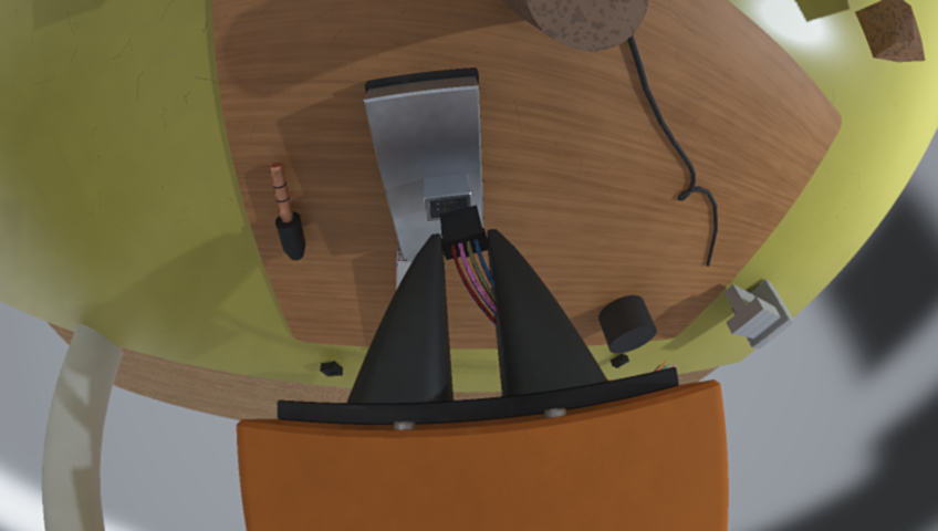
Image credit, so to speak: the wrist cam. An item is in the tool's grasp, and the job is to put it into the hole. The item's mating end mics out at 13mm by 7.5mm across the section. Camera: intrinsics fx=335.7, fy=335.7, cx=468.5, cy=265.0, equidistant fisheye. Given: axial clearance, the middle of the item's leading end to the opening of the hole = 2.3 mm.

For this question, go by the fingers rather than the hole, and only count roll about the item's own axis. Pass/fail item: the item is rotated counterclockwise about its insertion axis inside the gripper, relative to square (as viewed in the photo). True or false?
True
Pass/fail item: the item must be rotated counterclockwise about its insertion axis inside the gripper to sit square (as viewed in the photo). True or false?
False
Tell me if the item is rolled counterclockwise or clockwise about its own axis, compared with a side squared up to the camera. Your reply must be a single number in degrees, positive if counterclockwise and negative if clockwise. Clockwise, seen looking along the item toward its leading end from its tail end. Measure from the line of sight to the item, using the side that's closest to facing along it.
6.2
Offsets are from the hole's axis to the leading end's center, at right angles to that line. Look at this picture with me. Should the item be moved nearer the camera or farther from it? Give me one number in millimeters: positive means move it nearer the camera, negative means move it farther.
+3 mm
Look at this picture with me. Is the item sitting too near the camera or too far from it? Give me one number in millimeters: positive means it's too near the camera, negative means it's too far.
-3 mm
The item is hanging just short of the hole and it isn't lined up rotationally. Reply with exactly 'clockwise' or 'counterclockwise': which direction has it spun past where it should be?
counterclockwise
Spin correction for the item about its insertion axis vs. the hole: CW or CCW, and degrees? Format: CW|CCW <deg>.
CW 9.3
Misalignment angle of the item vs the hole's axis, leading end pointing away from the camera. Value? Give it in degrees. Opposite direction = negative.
2.2
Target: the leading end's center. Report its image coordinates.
(460, 217)
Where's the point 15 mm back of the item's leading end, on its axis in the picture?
(465, 246)
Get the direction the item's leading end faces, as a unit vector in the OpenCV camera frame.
[-0.11, -0.71, 0.69]
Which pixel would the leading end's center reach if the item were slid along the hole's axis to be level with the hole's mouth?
(460, 213)
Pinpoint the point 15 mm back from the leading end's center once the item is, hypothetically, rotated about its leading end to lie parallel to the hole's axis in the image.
(464, 247)
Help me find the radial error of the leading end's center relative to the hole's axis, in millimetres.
5 mm
